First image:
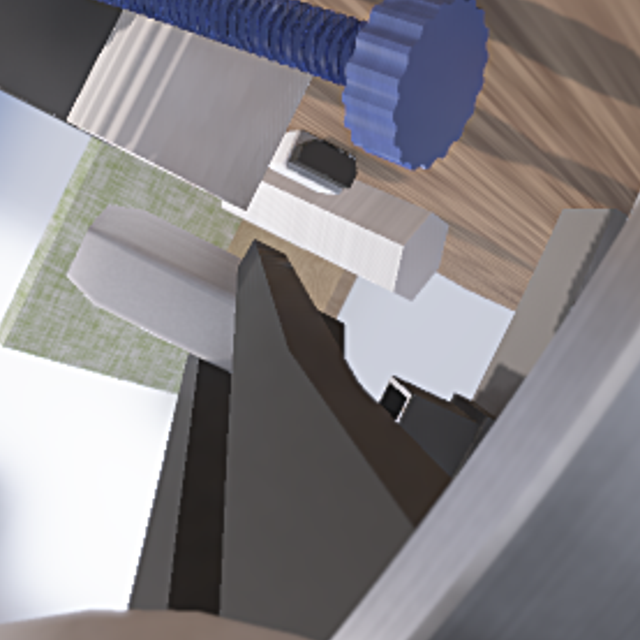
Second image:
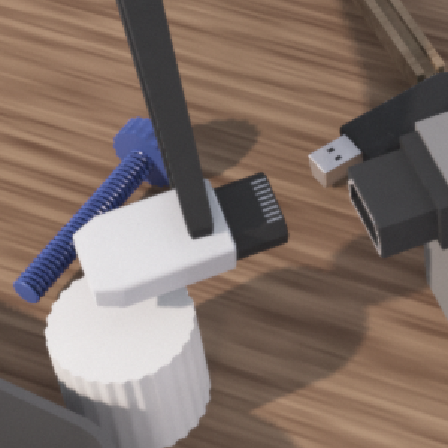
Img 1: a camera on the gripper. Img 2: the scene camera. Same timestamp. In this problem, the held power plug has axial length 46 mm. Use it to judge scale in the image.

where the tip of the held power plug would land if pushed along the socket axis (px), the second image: (341, 181)
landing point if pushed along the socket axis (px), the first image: (418, 401)
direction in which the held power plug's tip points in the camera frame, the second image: [0.91, -0.31, 0.27]
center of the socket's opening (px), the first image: (388, 409)
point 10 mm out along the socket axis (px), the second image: (323, 227)
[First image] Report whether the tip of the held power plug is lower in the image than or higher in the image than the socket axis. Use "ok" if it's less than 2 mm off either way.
higher
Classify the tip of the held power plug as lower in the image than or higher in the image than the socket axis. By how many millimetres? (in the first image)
3.5 mm higher
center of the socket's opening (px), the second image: (364, 213)
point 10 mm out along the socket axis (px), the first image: (342, 387)
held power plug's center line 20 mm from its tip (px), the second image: (194, 232)
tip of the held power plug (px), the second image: (275, 204)
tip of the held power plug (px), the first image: (334, 361)
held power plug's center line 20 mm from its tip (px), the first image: (228, 310)
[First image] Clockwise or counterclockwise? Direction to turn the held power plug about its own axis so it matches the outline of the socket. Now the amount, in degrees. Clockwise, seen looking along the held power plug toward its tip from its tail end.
16° counterclockwise
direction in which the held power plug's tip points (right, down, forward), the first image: [0.89, 0.45, 0.00]
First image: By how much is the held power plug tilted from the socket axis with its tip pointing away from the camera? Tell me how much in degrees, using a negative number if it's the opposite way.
0
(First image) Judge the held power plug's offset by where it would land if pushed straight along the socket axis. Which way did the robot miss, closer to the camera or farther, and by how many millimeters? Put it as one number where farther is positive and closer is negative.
-15.9 mm
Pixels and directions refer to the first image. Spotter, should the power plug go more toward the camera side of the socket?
No
